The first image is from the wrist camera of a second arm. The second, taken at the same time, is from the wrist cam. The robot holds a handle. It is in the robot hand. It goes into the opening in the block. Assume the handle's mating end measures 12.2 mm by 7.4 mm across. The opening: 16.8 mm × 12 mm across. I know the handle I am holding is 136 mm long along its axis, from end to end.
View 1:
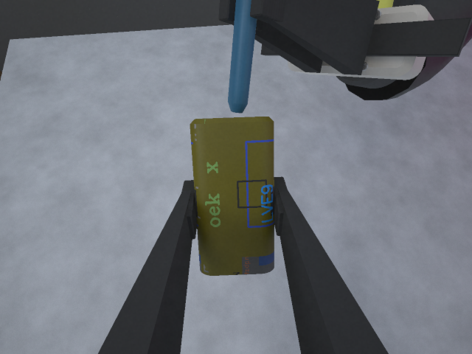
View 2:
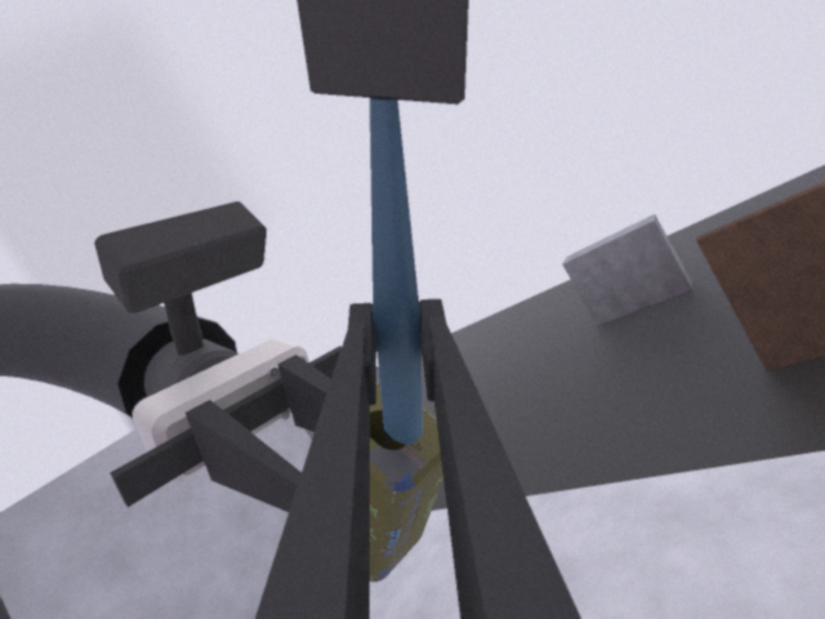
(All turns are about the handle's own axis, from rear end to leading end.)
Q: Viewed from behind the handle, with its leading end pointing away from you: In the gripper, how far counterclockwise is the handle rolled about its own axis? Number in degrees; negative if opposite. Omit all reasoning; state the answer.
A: -28.7
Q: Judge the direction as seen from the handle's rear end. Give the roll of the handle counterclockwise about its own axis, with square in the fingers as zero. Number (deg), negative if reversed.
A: -28.7
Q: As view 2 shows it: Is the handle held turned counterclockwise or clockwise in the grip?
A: clockwise
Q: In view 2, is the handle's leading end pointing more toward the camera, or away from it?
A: away
